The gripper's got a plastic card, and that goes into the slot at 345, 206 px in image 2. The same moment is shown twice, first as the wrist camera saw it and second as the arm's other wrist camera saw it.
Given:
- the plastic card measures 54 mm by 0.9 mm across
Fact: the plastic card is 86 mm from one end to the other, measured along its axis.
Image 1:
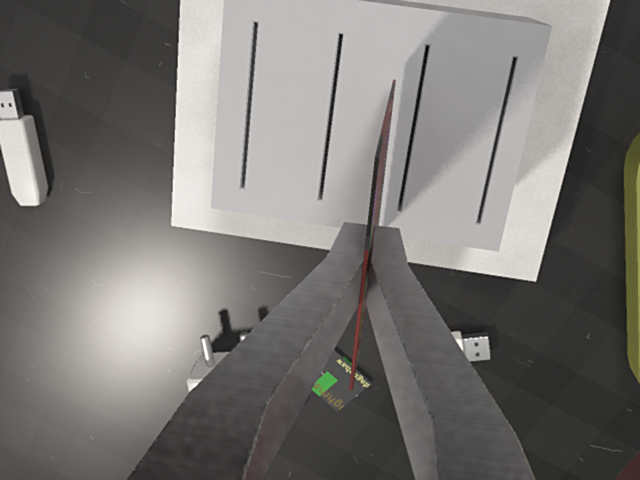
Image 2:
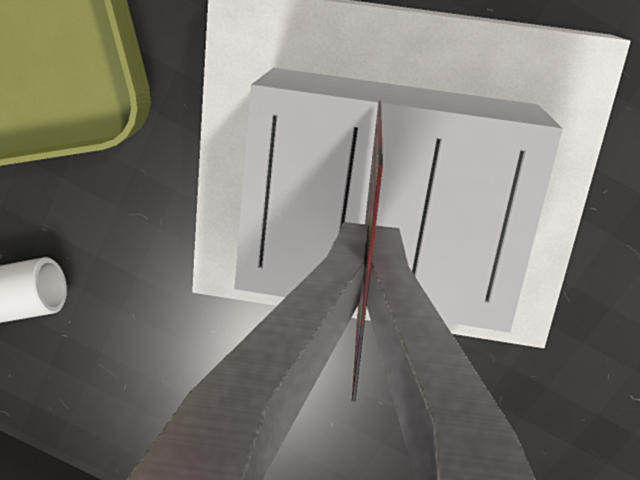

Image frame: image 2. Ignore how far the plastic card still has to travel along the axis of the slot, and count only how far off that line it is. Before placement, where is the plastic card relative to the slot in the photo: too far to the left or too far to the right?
It's too far to the right.
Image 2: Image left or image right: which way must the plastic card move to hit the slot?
Image left
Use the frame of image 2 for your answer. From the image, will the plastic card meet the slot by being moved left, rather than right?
Yes
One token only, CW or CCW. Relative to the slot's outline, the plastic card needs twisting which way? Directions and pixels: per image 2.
CW
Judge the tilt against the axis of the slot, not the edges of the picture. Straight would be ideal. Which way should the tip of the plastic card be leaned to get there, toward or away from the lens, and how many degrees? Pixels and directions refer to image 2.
Toward the lens, 2°
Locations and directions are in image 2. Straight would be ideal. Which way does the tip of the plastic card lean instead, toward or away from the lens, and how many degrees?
Away from the lens, 2°
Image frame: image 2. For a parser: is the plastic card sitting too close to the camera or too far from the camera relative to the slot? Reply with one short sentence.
It is too close to the camera.
